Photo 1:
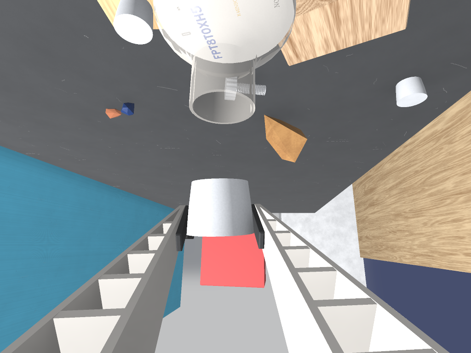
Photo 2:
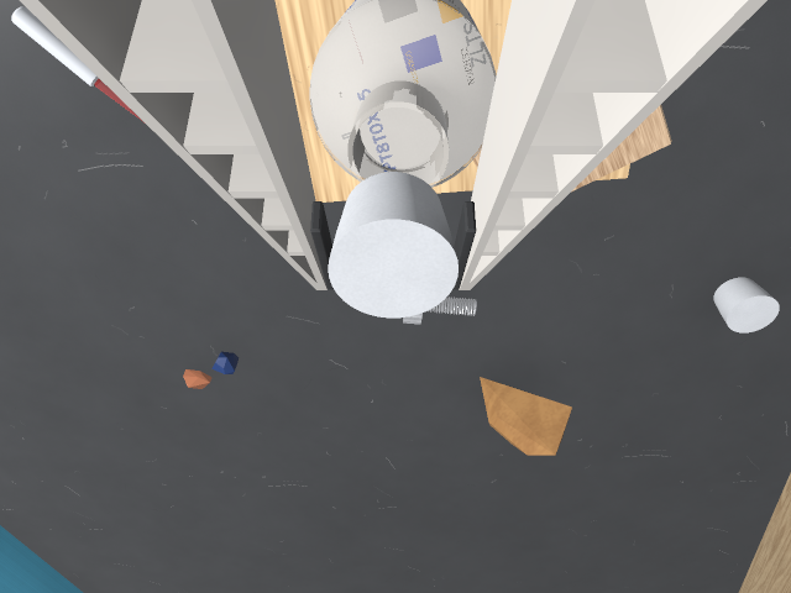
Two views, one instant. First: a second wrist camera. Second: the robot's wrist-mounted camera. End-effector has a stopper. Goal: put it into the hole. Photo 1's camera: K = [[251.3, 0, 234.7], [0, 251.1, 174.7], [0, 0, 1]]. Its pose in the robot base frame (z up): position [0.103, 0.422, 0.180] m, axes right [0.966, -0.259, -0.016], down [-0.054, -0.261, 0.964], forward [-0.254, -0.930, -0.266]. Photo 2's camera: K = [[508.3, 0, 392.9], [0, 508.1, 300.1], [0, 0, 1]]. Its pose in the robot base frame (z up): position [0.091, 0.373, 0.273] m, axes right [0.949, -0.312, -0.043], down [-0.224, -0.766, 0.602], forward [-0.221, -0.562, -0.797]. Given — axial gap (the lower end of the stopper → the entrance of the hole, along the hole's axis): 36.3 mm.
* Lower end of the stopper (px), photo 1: (220, 182)
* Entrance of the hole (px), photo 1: (222, 108)
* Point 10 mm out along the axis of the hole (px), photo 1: (221, 127)
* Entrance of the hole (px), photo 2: (398, 153)
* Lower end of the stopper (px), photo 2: (393, 215)
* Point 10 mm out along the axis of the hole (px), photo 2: (397, 166)
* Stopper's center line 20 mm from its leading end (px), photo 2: (393, 264)
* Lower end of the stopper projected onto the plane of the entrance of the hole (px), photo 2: (398, 162)
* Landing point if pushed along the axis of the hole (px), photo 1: (222, 111)

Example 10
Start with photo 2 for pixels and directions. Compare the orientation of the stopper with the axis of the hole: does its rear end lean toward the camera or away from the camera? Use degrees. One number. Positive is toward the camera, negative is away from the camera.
-6.9

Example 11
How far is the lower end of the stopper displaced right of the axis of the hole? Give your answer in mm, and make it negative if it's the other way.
0

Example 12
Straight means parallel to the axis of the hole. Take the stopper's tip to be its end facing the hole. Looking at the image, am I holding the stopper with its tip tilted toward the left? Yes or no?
Yes

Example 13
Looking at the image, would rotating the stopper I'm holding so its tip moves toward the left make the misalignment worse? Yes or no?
Yes

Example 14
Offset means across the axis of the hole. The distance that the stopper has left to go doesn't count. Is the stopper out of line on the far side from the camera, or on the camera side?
On the far side from the camera, 3 mm.

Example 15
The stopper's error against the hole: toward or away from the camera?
Away

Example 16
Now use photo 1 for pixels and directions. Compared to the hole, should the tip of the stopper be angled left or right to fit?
Right.

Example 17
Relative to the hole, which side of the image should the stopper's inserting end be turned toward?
Right
